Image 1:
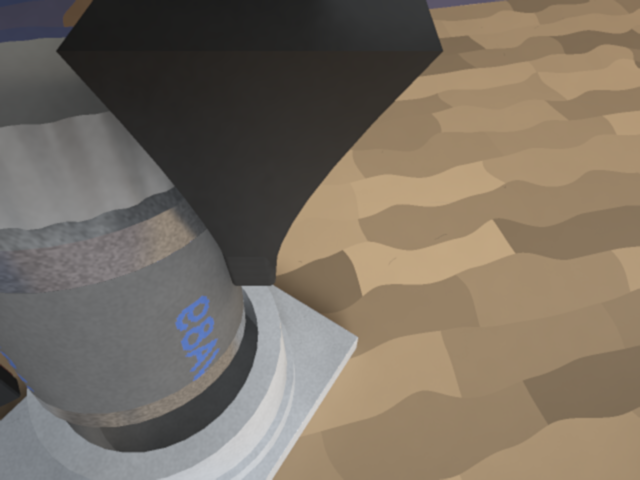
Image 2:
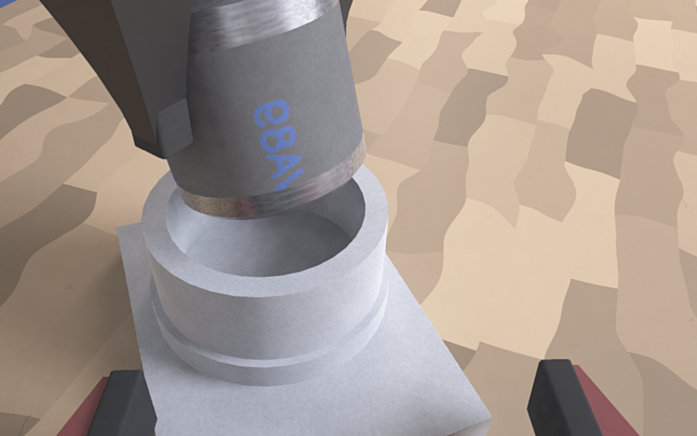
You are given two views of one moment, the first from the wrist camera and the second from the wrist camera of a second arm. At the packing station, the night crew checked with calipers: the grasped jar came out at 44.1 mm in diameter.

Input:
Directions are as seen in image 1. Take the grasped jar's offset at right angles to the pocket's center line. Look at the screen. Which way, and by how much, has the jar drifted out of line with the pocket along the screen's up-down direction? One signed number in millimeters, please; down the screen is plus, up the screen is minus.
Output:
+2.4 mm

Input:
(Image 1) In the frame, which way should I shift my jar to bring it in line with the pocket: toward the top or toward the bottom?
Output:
top

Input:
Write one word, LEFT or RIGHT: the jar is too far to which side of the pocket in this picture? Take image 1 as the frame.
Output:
RIGHT

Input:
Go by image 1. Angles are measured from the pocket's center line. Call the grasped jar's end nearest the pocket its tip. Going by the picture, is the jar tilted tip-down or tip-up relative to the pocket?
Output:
tip-down

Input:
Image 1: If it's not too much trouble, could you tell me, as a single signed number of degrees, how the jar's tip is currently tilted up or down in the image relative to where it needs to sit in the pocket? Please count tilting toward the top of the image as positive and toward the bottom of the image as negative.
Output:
-15.6°

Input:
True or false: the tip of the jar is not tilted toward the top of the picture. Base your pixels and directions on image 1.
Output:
True
